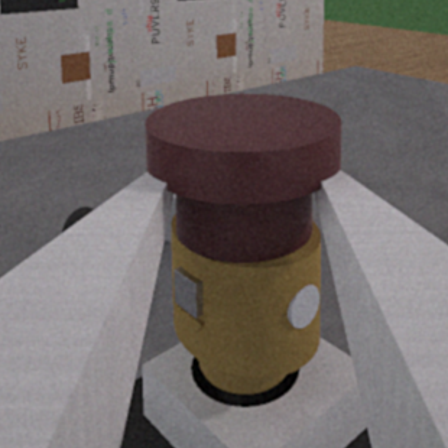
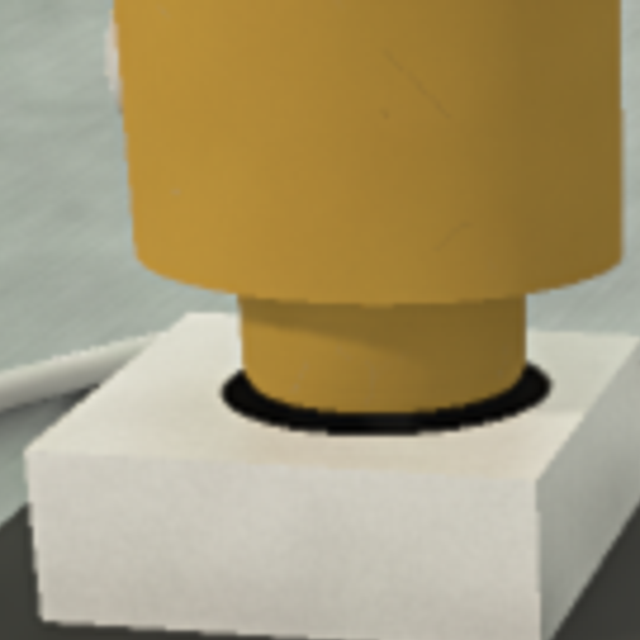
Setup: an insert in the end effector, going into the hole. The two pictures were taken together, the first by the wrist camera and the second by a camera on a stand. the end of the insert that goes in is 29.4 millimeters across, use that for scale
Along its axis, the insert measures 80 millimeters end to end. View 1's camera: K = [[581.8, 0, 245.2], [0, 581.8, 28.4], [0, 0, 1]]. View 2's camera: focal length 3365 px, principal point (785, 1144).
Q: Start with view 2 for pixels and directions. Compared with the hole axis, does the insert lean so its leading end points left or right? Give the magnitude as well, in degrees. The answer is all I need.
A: 0.0°
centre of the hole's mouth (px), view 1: (245, 364)
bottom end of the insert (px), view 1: (245, 360)
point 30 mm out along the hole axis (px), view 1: (244, 277)
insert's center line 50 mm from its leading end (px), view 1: (244, 211)
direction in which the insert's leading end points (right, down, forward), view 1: [0.01, 0.99, 0.14]
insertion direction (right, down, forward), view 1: [0.01, 0.99, 0.14]
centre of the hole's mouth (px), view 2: (386, 387)
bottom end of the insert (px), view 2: (386, 373)
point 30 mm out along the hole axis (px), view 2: (371, 92)
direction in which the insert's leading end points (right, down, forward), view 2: [-0.01, 0.87, 0.48]
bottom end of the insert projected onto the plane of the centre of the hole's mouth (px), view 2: (386, 387)
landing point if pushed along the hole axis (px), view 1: (245, 364)
